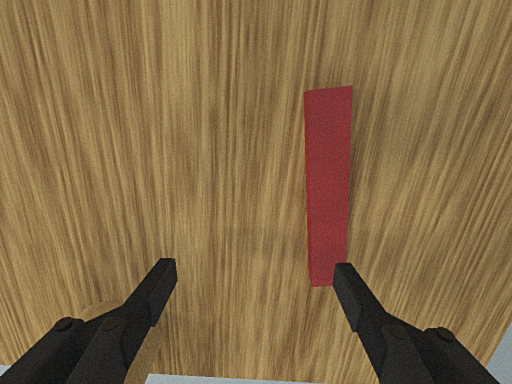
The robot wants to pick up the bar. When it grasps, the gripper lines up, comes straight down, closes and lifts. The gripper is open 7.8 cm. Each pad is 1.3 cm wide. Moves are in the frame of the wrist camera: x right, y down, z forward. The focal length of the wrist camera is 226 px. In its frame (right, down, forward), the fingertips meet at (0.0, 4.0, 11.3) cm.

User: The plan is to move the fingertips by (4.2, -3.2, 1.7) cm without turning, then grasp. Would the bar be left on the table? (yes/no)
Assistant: yes
